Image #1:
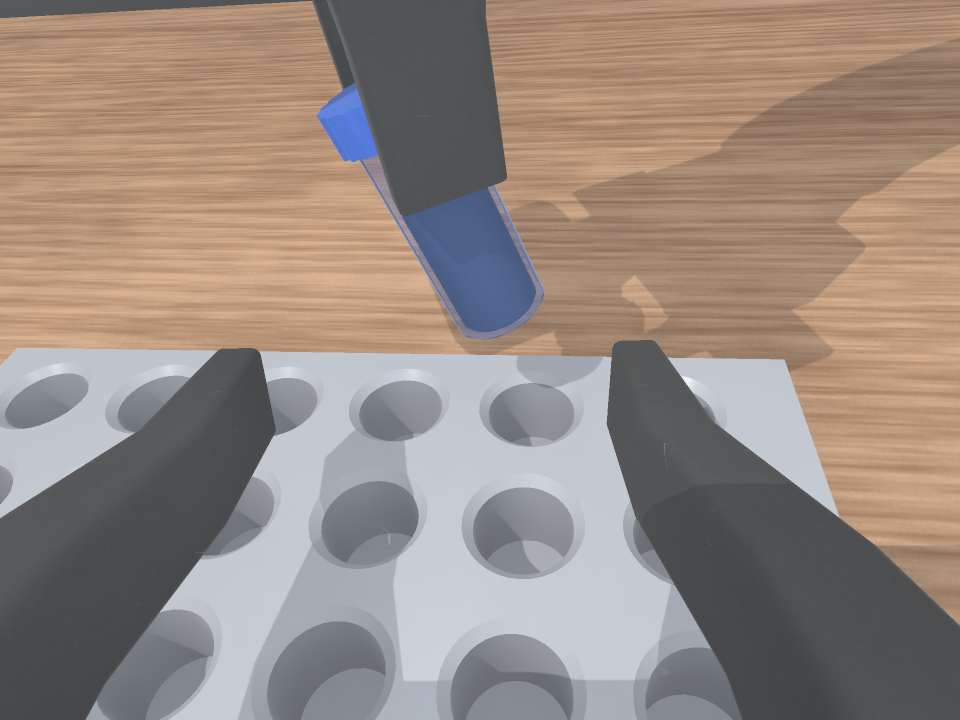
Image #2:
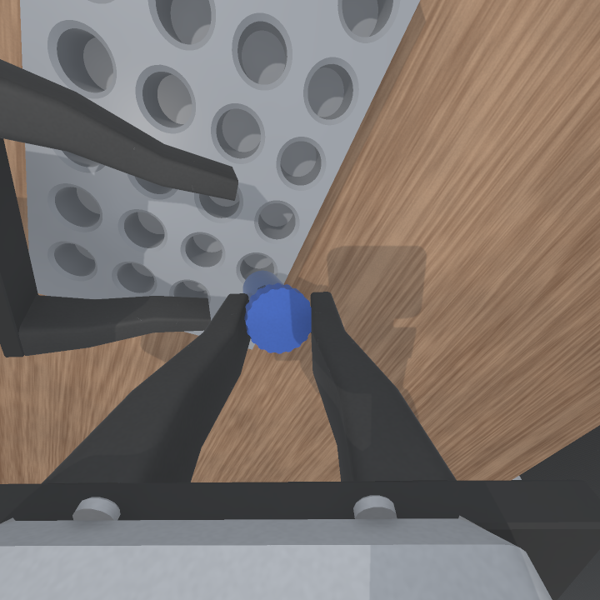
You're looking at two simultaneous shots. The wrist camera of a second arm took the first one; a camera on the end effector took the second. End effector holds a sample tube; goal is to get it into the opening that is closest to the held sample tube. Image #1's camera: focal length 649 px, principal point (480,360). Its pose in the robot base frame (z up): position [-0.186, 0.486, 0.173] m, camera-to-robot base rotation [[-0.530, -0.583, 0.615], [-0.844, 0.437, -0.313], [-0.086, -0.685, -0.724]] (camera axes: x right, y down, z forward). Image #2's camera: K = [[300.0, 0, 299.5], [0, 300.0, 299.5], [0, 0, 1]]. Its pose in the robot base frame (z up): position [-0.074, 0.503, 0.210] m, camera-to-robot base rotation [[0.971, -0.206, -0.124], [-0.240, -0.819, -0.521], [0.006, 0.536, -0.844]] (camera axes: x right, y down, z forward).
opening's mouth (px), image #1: (531,406)
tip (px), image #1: (502,311)
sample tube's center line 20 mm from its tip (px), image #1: (456,223)
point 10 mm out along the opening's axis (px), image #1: (529,372)
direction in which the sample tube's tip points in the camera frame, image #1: [0.42, 0.72, 0.55]
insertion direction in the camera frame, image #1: [0.08, 0.74, 0.67]
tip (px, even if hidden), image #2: (262,289)
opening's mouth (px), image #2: (257,271)
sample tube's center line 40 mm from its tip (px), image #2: (277,315)
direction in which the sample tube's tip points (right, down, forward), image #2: [-0.25, -0.26, 0.93]
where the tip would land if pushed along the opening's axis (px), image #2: (263,264)
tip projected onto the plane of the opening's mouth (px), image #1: (508,400)

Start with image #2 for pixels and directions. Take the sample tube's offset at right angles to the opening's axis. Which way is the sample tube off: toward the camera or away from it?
Toward the camera, 4.3 mm.

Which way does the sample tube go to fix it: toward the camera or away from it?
Away from the camera, 4.3 mm.

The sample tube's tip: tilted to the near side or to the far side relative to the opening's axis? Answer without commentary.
far side

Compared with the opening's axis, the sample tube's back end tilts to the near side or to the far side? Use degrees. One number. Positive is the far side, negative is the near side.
-20

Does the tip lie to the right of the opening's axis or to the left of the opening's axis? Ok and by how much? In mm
right, 3.0 mm

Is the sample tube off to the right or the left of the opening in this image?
The right

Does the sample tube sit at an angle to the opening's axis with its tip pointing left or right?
left

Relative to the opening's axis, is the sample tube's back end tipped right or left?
right

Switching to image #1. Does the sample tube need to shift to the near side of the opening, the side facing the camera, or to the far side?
near

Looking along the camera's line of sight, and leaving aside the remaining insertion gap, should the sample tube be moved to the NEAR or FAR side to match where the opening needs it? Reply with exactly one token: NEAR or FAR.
NEAR
